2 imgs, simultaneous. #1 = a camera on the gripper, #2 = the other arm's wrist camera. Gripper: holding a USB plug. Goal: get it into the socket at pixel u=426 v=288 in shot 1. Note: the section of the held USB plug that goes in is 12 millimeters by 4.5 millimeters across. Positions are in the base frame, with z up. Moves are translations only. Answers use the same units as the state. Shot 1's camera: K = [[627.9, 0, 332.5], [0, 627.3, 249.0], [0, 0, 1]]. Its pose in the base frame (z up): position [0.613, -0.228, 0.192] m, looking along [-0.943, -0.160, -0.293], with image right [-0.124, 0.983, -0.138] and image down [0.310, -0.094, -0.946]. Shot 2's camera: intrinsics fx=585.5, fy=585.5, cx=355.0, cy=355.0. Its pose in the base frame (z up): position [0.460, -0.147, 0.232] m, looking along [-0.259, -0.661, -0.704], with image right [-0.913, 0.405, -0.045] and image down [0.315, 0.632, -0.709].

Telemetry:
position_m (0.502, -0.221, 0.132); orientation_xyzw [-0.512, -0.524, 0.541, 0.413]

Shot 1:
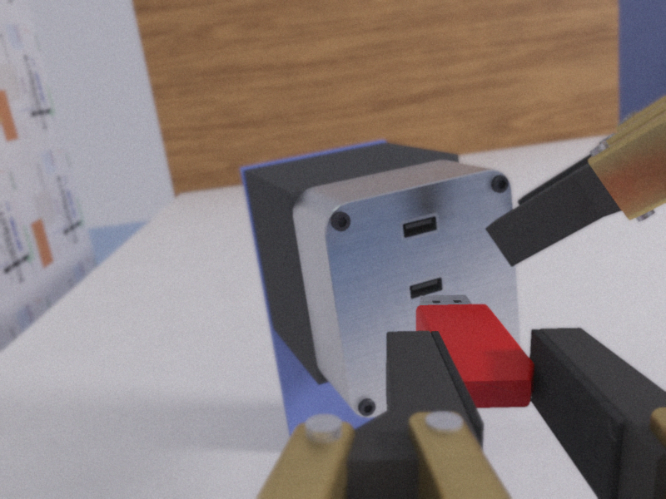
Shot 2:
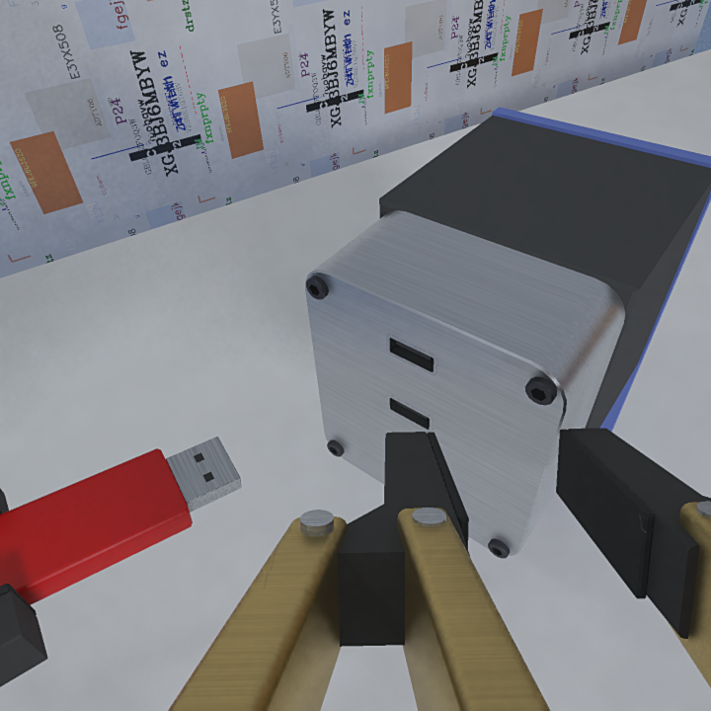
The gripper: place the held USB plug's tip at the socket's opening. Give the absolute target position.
(0.455, -0.226, 0.118)
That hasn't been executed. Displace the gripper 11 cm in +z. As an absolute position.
(0.502, -0.221, 0.242)
